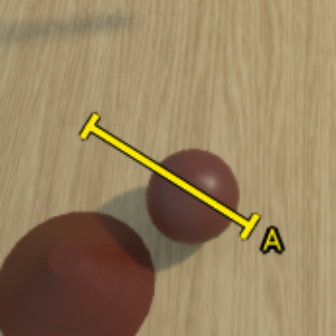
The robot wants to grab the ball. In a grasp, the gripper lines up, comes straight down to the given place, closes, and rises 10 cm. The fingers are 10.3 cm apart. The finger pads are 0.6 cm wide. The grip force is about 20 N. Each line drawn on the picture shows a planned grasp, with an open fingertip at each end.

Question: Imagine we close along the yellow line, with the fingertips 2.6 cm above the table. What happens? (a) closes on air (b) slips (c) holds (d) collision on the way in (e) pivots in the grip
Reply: c
